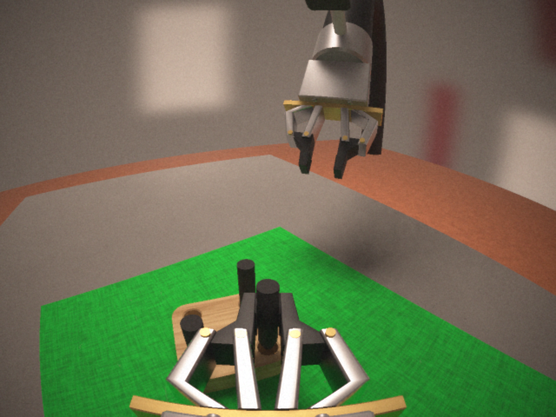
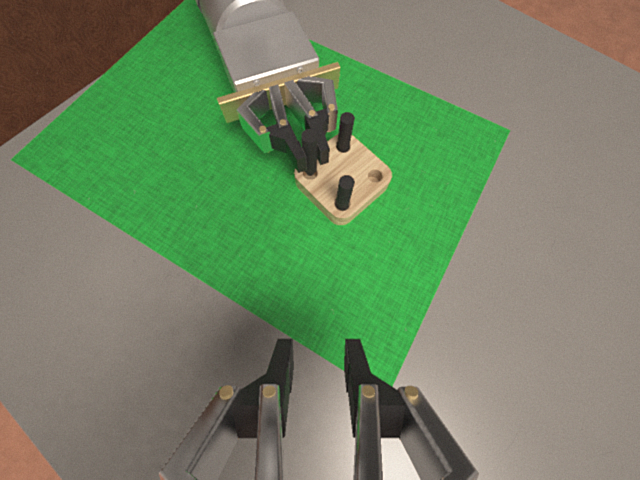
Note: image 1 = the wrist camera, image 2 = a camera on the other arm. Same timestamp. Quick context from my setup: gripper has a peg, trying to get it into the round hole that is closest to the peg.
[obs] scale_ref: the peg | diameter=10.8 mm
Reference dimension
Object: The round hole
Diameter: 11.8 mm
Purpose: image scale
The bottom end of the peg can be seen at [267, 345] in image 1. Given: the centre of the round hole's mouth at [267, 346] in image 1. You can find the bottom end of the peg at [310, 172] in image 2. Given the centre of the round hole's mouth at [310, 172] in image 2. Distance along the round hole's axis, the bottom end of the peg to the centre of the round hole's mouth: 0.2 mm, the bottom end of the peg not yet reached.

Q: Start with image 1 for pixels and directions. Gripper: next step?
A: It's lined up and straight, so slide it straight in.
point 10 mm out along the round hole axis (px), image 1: [267, 335]
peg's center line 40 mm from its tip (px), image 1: [267, 294]
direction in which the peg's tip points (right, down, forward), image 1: [0.00, 0.92, 0.40]
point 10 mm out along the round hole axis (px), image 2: [309, 165]
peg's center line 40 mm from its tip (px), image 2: [309, 140]
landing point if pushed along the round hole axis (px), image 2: [310, 172]
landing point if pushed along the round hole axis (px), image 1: [267, 345]

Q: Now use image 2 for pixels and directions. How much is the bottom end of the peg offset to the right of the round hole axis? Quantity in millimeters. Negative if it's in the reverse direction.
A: 0.2

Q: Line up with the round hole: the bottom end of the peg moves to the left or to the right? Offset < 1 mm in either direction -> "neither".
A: neither
